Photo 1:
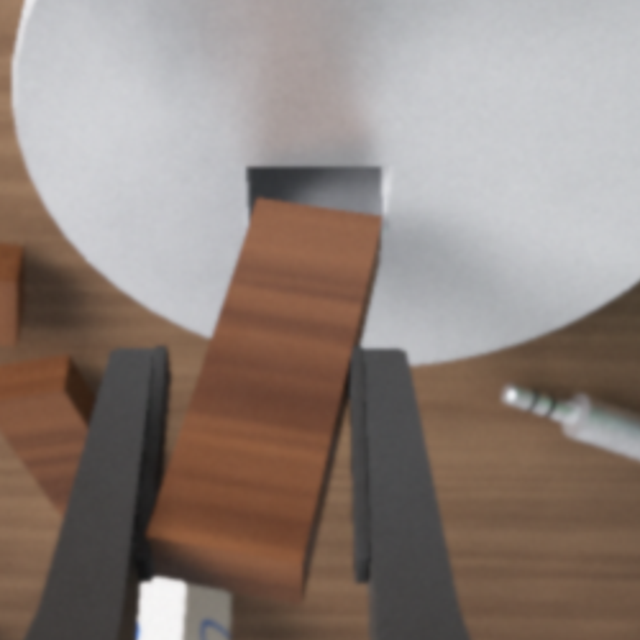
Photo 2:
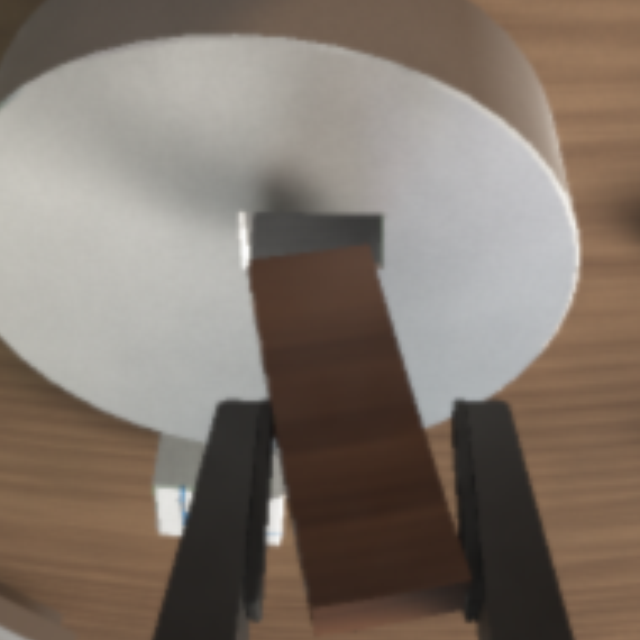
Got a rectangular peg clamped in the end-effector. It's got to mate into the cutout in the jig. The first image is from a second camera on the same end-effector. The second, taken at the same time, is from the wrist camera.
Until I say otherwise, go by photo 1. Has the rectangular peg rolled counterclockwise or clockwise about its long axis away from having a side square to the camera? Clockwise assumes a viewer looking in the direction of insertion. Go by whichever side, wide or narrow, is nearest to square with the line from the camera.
counterclockwise
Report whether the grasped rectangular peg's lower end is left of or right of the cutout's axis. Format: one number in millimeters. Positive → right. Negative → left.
0
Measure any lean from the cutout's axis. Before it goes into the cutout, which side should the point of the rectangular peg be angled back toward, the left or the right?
It should be angled back toward the left.
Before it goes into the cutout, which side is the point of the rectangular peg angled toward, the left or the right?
It's angled toward the right.
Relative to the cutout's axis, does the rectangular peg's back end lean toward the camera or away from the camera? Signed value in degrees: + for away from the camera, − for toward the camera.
0
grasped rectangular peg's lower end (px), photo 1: x=319, y=230
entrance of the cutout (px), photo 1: x=317, y=199
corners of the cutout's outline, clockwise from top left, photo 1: x=245, y=169, x=389, y=169, x=385, y=228, x=248, y=228
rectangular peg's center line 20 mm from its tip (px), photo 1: x=283, y=361
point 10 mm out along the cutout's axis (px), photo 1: x=317, y=260
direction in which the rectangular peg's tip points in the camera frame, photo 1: [0.20, -0.74, 0.64]
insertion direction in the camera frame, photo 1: [0.00, -0.76, 0.65]
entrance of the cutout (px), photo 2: x=312, y=242
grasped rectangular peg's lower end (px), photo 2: x=309, y=272
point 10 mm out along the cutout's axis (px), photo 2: x=309, y=302
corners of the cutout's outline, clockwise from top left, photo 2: x=243, y=214, x=380, y=216, x=380, y=267, x=248, y=265
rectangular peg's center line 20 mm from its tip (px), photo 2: x=339, y=403
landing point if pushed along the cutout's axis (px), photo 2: x=310, y=242
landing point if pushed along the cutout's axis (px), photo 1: x=319, y=199
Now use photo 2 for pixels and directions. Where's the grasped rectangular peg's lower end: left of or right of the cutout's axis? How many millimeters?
0 mm
